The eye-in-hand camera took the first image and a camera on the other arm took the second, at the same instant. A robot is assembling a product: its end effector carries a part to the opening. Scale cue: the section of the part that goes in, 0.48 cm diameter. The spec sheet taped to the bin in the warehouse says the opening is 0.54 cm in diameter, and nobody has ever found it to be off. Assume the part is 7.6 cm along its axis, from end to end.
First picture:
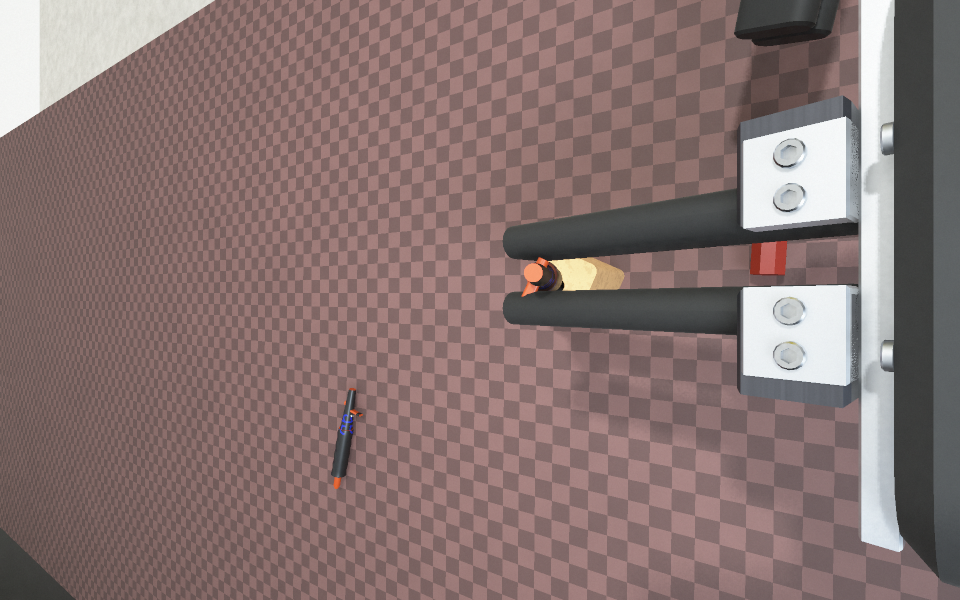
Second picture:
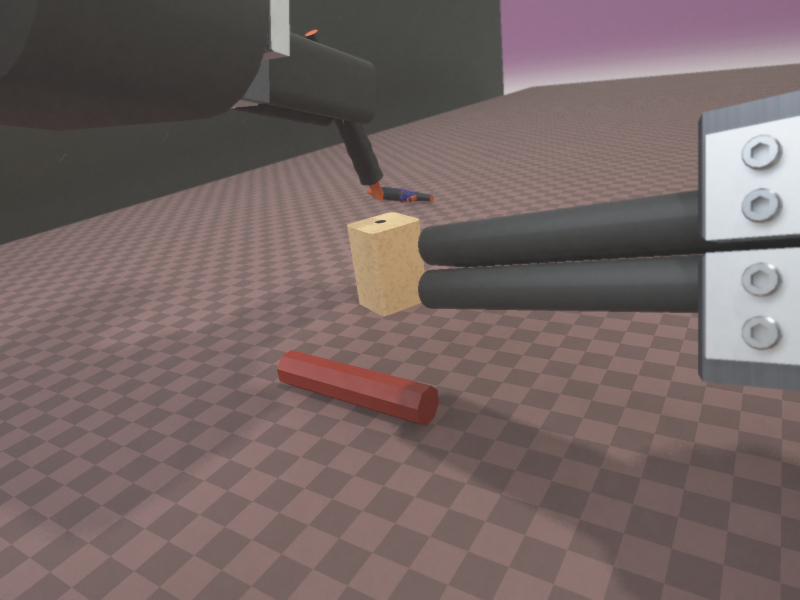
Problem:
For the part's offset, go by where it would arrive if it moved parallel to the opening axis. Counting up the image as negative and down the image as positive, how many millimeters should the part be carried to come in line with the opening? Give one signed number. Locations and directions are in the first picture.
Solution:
+2.2 mm
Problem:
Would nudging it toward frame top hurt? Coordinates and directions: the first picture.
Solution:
Yes
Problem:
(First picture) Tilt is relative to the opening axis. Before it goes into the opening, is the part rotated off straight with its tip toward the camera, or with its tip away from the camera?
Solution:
It's rotated with its tip away from the camera.
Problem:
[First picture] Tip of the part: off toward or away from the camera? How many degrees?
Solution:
Away, 21.6°
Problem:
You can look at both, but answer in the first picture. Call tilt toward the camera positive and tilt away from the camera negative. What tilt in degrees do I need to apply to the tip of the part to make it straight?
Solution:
+21.6°
